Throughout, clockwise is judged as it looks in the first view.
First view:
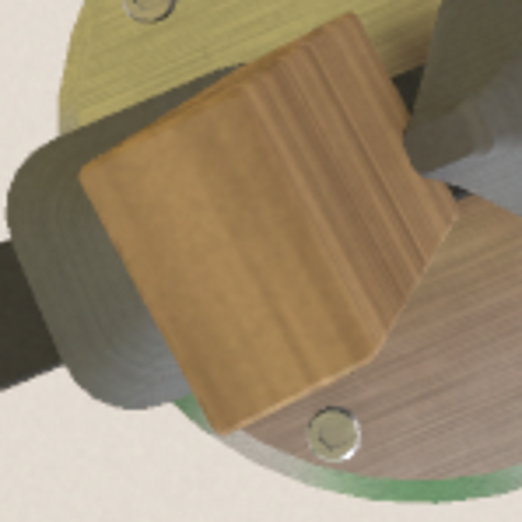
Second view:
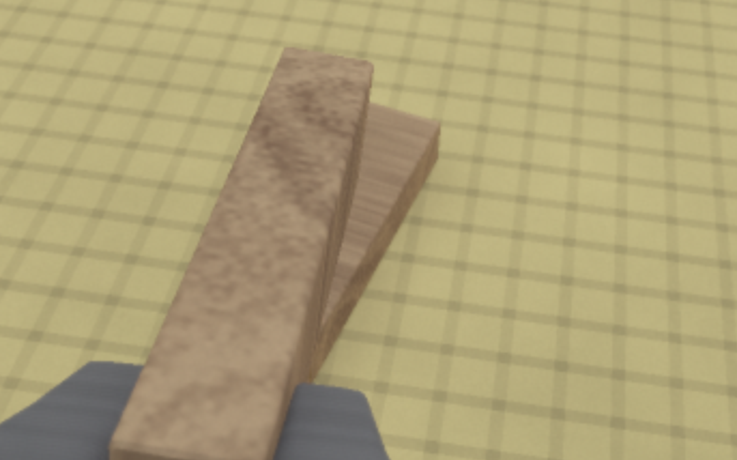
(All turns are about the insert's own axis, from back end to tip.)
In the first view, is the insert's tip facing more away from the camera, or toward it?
toward

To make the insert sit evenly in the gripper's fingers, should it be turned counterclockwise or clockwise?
clockwise

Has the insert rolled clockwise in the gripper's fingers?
no
